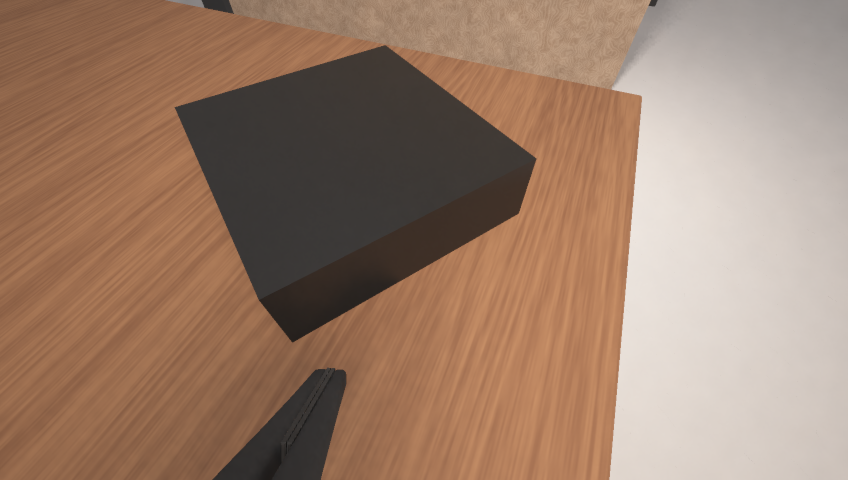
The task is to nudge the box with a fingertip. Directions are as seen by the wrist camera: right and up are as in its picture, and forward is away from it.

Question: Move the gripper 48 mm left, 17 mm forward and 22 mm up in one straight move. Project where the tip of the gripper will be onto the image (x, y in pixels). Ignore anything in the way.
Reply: [218, 300]

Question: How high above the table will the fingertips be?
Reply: 38 mm

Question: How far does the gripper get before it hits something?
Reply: All the way

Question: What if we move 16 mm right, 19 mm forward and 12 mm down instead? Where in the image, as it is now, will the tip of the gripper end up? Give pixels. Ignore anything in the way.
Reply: [384, 387]

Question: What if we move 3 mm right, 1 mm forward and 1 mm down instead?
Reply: [339, 377]
